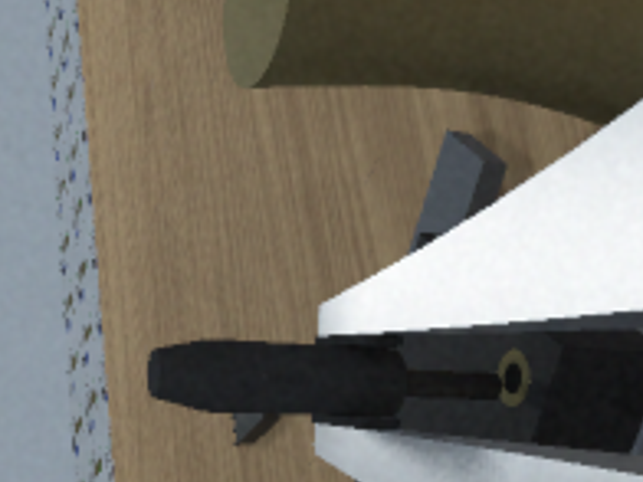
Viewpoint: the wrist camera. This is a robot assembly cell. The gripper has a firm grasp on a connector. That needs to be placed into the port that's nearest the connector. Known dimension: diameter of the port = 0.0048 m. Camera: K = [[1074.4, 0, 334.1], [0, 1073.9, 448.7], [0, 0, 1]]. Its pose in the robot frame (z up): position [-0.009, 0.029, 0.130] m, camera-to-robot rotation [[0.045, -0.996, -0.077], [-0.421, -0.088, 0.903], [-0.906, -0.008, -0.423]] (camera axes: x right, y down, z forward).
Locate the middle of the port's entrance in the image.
(512, 378)
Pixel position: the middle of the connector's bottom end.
(497, 386)
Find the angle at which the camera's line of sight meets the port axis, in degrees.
56°
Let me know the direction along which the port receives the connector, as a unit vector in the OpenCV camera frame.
[0.91, 0.01, 0.42]
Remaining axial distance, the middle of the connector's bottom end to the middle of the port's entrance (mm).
2.4 mm
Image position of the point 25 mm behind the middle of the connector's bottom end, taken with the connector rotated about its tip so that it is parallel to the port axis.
(346, 380)
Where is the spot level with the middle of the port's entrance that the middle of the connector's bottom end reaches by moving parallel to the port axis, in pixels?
(510, 387)
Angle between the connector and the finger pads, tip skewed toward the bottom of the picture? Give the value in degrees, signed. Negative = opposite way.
0
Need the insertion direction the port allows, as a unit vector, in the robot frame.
[0.00, 0.00, -1.00]
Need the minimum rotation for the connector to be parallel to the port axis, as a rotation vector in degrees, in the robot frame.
[0, 0, 0]
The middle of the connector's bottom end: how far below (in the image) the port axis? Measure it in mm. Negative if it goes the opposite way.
+1.4
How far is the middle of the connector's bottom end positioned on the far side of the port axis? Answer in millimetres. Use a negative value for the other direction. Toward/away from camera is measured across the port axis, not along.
+0.4
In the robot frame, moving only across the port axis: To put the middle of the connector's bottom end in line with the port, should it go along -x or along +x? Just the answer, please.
+x
